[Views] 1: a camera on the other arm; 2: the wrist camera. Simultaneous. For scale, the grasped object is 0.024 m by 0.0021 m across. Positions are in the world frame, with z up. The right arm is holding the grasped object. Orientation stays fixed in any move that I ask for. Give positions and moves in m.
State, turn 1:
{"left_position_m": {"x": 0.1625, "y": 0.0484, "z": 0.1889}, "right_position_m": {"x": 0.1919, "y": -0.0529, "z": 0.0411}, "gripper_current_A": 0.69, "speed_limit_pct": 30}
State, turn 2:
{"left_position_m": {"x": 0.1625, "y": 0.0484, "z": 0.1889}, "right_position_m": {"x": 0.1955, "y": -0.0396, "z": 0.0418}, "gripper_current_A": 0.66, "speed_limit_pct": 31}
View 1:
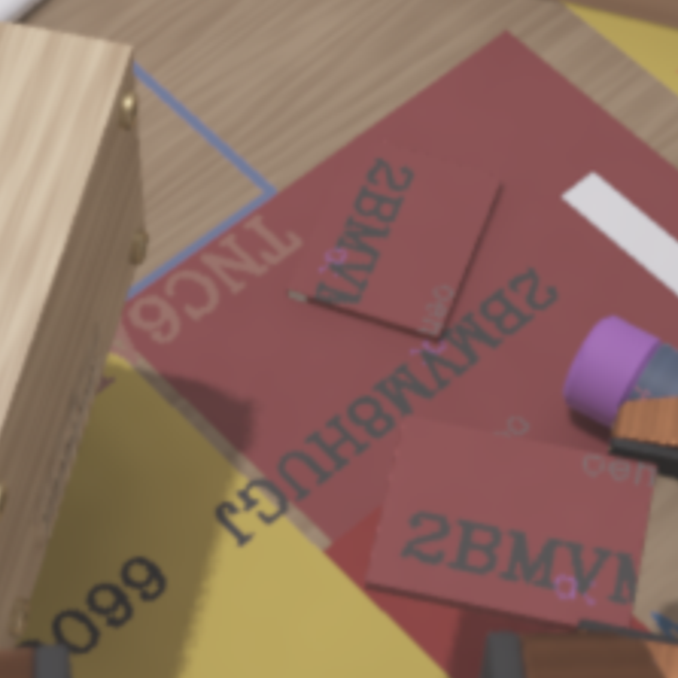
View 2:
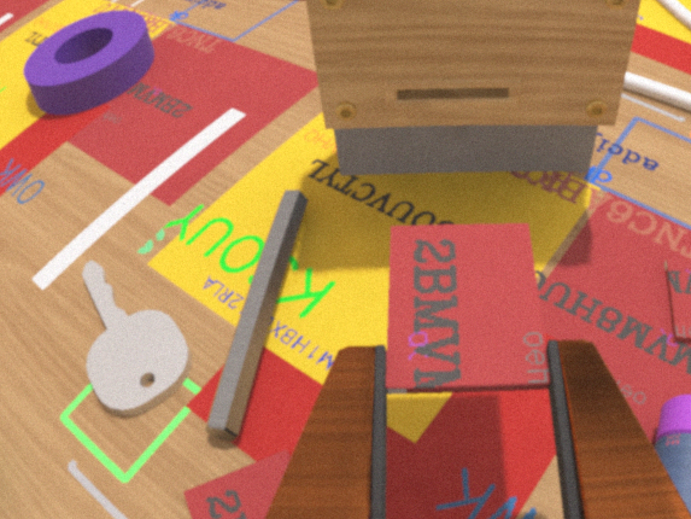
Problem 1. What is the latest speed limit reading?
31%
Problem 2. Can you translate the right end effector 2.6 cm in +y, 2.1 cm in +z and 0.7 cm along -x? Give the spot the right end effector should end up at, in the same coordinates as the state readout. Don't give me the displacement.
{"x": 0.1885, "y": -0.0136, "z": 0.0628}
